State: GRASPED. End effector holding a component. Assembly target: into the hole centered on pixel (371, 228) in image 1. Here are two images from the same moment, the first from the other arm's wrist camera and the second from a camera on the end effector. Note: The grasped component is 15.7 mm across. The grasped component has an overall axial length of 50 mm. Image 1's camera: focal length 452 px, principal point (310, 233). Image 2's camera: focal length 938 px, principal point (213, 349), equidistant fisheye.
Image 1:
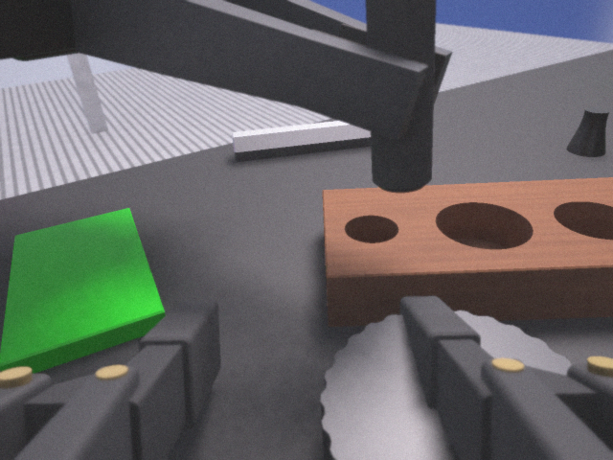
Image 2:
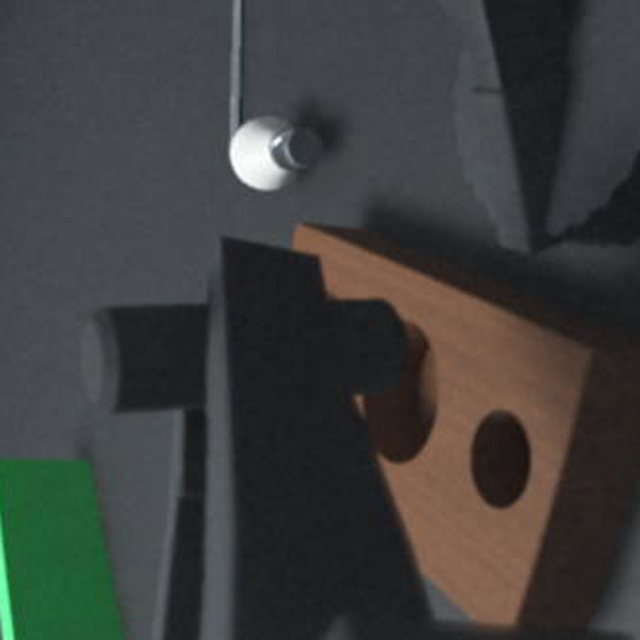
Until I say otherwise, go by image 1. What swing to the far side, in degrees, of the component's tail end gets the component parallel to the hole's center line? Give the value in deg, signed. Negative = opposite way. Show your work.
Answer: Tip at (401, 184)
30 mm back along its center line: (400, 67)
If it were straight, that would be at (408, 68)
The difference has a component of 2.1 px to the far side
At about 0.93 px/mm, that's 2.1 / 0.93 = 2.3 mm
Its tail end leans asin(2.3 / 30) = 4° that way, so its tip points to the near side
Answer: -4
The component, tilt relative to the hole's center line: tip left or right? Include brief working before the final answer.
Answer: Tip at (401, 184)
30 mm back along its center line: (400, 67)
If it were straight, that would be at (408, 68)
The difference has a component of 7.9 px left
At about 4.31 px/mm, that's 7.9 / 4.31 = 1.8 mm
Its tail end leans asin(1.8 / 30) = 3° that way, so its tip points right
Answer: Right
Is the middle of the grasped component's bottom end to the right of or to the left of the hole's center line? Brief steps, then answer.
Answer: Tip at (401, 184), hole at (371, 228)
Gap along the axis ≈ 24.7 mm
Pushed straight in, it lands at (396, 259)
Its miss has a component of 26.7 px right
Scale that way ≈ 3.21 px/mm
Offset = 26.7 / 3.21 = 8.3 mm
Answer: Right
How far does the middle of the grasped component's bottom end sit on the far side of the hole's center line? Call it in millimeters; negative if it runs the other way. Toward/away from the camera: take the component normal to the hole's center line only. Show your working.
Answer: Image 1: tip at (401, 184), hole at (371, 228)
Image 2: tip at (388, 345), hole at (499, 459)
Let g be the gap along the axis, d the offset away from image 1's camera, and s the offset to the right in image 1
s ≈ 8.3 mm
In image 1 it looks 12.1 mm out along the axis: 0.86 g + 0.52 d - 0.02 s = 12.1
In image 2 it looks -19.0 mm across the axis (down is positive): 0.84 d - 0.53 s = -19.0
Solving: g = 24.8 mm, d = -17.4 mm
Answer: -17.4
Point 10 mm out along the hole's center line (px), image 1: (372, 201)
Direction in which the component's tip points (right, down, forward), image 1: [0.10, 0.89, 0.45]
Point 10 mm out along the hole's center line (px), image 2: (454, 460)
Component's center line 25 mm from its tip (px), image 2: (250, 352)
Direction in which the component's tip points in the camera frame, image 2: [0.92, -0.05, 0.38]
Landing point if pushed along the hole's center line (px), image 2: (505, 352)
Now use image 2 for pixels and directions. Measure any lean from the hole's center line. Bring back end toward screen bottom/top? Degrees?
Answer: Toward screen top, 6°
